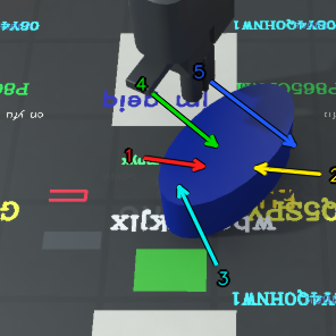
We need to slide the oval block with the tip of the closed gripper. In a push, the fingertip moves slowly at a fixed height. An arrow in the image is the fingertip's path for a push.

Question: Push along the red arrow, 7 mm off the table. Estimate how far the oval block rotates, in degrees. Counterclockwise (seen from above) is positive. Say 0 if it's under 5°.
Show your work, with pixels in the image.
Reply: The push goes from [145, 158] to [203, 166].
In the image, it goes mostly right.
The center of mass is at [228, 160]. Projected to the push's height, it's at [228, 170].
The push's line passes through the center of mass.
Pushing right, through the center of mass, slides it with almost no turn.
Answer: 0
